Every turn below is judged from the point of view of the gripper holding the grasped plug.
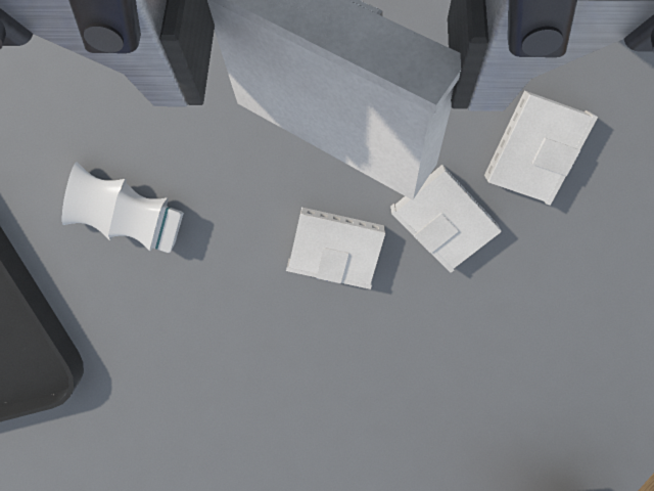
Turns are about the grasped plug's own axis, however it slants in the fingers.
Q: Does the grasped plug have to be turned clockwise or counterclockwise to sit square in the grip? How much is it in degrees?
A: Counterclockwise, 31 deg
